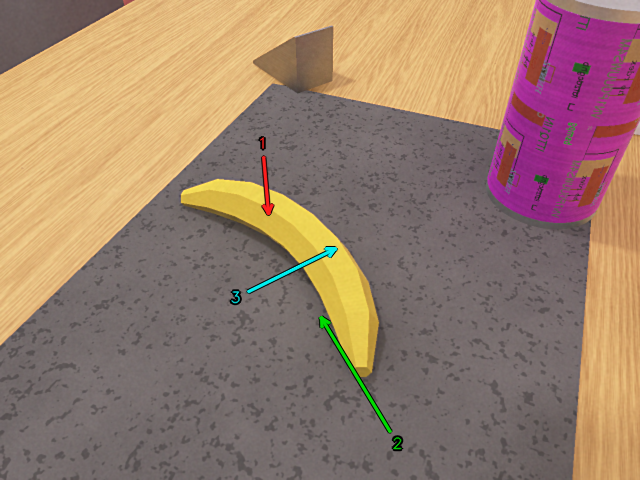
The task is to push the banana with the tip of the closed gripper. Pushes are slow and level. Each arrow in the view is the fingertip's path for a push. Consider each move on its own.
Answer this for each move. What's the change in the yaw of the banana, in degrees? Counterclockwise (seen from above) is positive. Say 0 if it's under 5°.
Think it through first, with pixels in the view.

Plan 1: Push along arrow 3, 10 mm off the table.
Center of mass: (292, 242)
Path: (248, 291) to (335, 248)
Looking along the push, its line passes 17 mm right of the center of mass.
Pushing on the right turns it counterclockwise.
Answer: 25

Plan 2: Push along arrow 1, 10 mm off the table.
Center of mass: (292, 242)
Path: (263, 157) to (268, 213)
Looking along the push, its line passes 11 mm right of the center of mass.
Pushing on the right turns it counterclockwise.
Answer: 13
